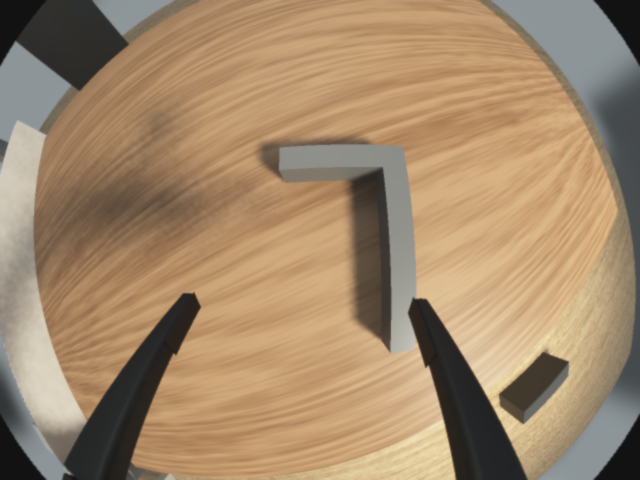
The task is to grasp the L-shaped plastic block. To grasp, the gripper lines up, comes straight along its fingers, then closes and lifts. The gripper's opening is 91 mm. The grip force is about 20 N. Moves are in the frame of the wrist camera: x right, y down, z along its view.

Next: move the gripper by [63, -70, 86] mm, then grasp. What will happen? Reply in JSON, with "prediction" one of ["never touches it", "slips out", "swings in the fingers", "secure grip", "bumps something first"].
{"prediction": "secure grip"}
